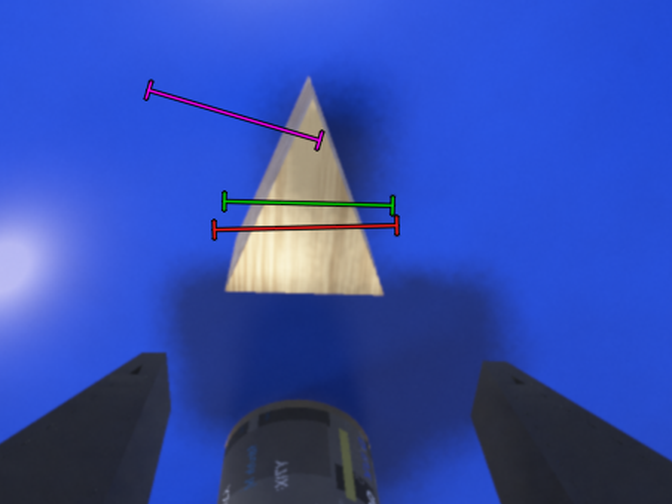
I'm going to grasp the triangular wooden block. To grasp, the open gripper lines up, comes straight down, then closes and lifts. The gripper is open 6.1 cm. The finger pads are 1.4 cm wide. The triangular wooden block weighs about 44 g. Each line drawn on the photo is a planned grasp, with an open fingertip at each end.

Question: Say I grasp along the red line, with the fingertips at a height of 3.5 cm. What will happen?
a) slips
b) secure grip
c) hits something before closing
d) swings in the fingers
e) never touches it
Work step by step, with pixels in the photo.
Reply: Open fingertips: (214, 229) and (396, 225)
Way in: clear.
The fingers overlap it by 0.6 cm from their tips.
Width at the pads: 4.1 cm
Once gripped, the pads press on it about 20° from head-on.
Weight: about 44 g
Center of mass: (305, 210), 0.1 cm horizontally from the middle of where it's gripped
The pads can hold that.
Answer: b
